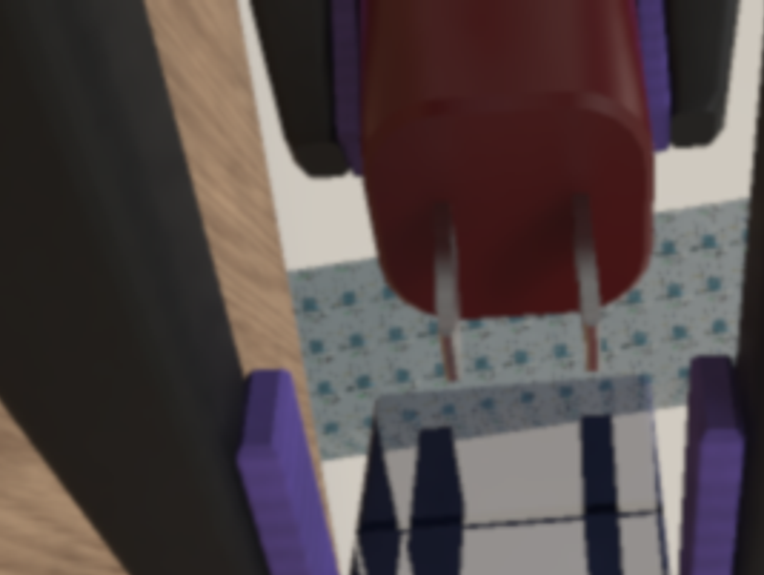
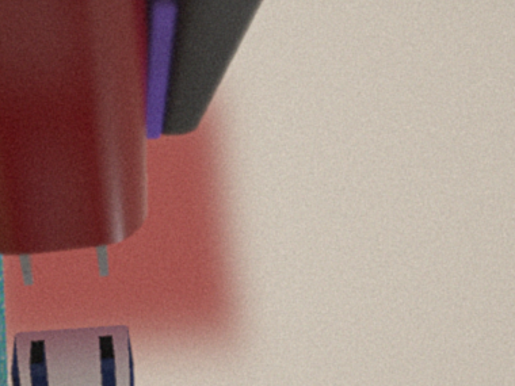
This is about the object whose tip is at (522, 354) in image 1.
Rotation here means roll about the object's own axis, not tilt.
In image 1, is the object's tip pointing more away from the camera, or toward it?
Toward
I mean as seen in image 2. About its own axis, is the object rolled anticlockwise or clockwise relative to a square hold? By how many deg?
Anticlockwise, 3 deg
